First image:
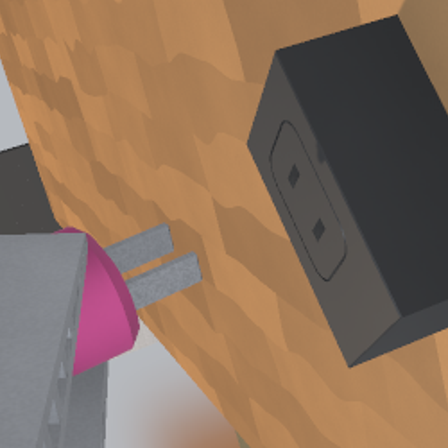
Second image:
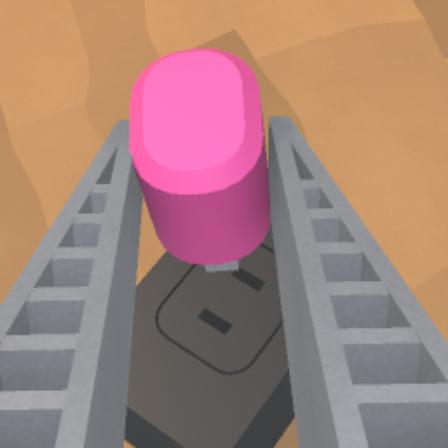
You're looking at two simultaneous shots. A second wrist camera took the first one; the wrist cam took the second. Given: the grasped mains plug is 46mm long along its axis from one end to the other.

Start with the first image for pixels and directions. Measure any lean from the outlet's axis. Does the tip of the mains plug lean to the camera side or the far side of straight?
It leans to the far side, by 3.8°.
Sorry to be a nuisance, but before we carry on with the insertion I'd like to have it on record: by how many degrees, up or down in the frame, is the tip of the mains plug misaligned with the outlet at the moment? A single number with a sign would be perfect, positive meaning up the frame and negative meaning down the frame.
+4.1°
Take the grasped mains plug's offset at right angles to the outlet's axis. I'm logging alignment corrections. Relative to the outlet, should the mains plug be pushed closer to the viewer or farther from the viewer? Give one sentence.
It should be pushed farther from the viewer.
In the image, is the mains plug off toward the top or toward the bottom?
Bottom
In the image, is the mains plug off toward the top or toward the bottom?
Bottom
